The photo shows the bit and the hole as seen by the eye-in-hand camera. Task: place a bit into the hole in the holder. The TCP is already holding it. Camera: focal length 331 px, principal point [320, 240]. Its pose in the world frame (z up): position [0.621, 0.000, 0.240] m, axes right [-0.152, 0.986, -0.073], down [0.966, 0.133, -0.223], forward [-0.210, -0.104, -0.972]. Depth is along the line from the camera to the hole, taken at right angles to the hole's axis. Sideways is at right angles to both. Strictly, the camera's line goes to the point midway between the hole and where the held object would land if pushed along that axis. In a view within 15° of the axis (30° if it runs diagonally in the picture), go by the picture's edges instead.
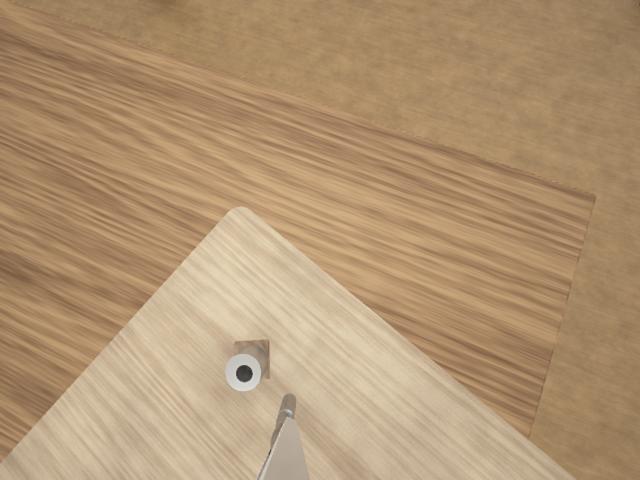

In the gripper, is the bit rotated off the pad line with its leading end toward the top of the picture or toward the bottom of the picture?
Down

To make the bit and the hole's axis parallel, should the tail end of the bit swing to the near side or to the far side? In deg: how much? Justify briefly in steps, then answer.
Leading end at [289, 400]
30 mm back along its center line: [286, 415]
If it were straight, that would be at [280, 426]
The difference has a component of 11.5 px to the near side
At about 1.91 px/mm, that's 11.5 / 1.91 = 6.0 mm
Its tail end leans asin(6.0 / 30) = 12° that way, so its leading end points to the far side
Answer: Far side, 12°

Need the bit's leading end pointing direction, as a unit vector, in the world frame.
[0.00, -0.11, -0.99]

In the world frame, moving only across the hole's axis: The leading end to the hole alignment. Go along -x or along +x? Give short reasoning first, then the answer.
Move right ≈ -32.6 mm, along [0.34, 0.94, -0.10]
Move to the far side ≈ 1.0 mm, along [0.92, -0.35, -0.16]
x: -32.6 × 0.34 + 1.0 × 0.92 = -10.2 mm
Answer: -x

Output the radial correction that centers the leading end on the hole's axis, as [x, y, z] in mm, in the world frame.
[-10.1, -30.9, 3.2]

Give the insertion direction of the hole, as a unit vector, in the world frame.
[-0.19, -0.04, -0.98]

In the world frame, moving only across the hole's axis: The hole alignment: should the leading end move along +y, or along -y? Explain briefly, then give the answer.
Move right ≈ -32.6 mm, along [0.34, 0.94, -0.10]
Move to the far side ≈ 1.0 mm, along [0.92, -0.35, -0.16]
y: -32.6 × 0.94 + 1.0 × -0.35 = -31.0 mm
Answer: -y

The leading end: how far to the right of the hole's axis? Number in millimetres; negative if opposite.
32.6

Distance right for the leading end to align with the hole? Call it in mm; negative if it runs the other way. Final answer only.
-32.6

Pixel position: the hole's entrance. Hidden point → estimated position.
[244, 373]

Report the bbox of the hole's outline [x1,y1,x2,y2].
[235, 364, 252, 382]

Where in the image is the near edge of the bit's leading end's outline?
[292, 395]

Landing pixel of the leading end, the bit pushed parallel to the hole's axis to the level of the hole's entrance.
[290, 398]
